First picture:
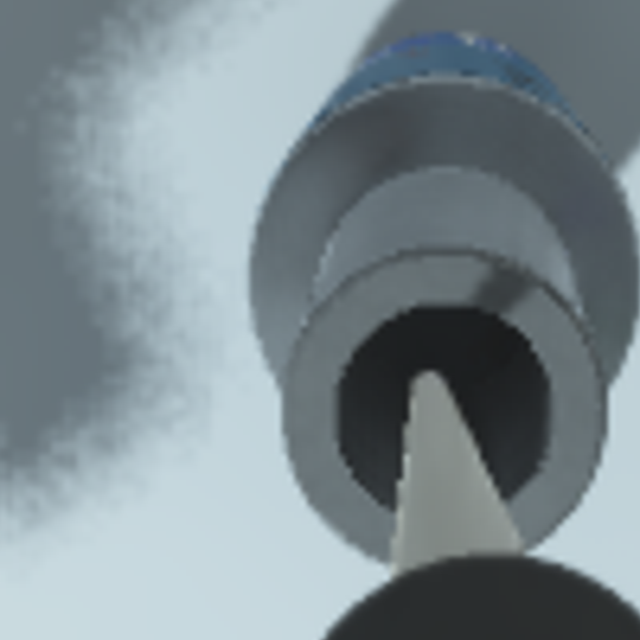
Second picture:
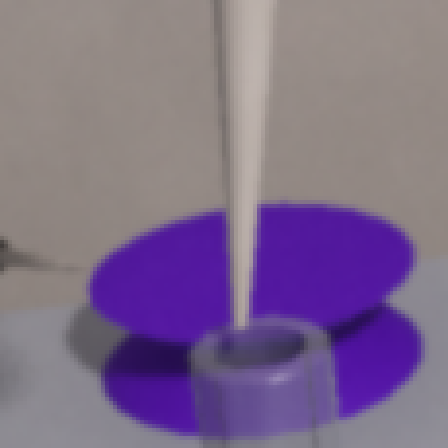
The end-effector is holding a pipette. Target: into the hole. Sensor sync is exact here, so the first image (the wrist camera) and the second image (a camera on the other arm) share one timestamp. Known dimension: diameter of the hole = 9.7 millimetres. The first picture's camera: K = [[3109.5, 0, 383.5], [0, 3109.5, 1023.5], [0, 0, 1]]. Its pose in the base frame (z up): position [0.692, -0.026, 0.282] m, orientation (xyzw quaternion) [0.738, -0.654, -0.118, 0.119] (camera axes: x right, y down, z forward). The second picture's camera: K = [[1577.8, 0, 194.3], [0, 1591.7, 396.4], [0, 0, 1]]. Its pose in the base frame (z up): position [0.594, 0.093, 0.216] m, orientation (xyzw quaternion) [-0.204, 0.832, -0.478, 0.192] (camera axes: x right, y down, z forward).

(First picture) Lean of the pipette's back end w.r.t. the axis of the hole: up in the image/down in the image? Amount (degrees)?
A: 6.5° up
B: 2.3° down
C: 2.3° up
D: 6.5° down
D
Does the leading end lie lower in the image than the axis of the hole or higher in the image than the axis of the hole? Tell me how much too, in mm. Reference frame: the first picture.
higher, 2 mm
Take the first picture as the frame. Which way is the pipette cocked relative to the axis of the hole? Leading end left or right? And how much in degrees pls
left, 2.7°
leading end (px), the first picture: (429, 388)
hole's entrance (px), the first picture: (444, 414)
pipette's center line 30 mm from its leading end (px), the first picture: (465, 608)
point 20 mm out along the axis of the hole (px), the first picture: (444, 491)
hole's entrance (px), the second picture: (259, 347)
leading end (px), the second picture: (240, 325)
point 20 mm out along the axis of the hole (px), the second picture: (237, 159)
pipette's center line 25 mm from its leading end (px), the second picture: (243, 82)
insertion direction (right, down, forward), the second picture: [0.13, 0.87, 0.47]
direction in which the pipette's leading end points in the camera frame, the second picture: [0.00, 0.88, 0.48]
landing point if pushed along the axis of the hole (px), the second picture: (243, 348)
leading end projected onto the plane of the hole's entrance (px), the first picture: (429, 380)
